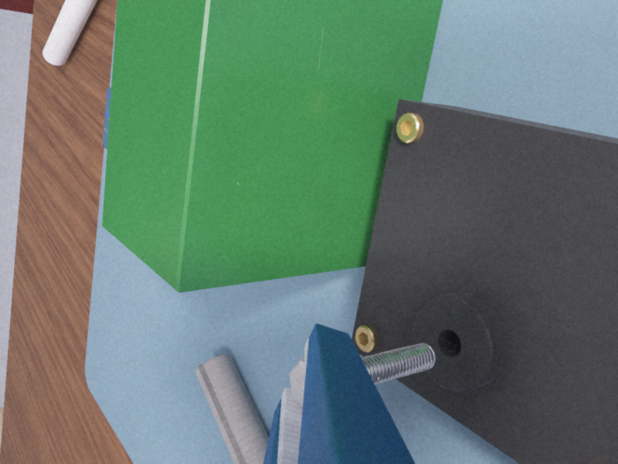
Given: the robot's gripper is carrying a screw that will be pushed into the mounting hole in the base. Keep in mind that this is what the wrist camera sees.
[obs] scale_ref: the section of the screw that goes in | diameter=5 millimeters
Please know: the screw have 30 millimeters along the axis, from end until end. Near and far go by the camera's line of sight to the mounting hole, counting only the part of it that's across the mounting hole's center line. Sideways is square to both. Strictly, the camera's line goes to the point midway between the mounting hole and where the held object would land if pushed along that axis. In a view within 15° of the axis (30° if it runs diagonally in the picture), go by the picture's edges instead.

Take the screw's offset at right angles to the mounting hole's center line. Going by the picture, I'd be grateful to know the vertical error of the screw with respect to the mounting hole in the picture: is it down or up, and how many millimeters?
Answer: Down, 0.9 mm
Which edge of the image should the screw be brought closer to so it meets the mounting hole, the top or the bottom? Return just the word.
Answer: top
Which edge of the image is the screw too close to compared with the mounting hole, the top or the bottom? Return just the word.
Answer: bottom
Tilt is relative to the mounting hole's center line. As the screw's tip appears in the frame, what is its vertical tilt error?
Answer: Tip tilted down
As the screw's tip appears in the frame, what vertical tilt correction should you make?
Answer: Tip tilted up
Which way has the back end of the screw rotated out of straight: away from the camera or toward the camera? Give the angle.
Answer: Toward the camera, 3°
